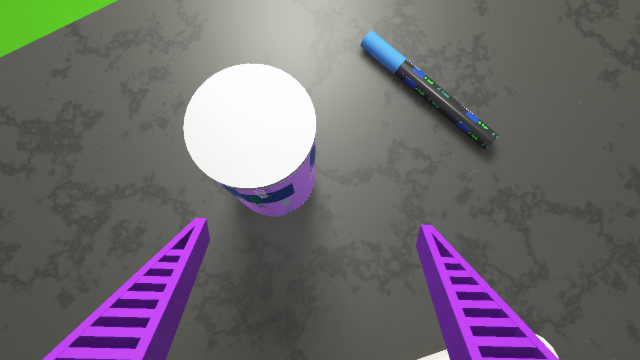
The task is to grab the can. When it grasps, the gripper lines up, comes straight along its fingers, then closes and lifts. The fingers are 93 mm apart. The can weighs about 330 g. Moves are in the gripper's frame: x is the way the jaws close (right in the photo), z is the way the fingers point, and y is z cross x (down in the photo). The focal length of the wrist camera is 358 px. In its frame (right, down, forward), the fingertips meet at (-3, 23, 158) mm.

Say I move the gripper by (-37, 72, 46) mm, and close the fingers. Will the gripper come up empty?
Yes.

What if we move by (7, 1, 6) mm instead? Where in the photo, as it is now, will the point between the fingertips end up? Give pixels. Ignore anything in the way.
(329, 225)

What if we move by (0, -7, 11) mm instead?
(314, 204)
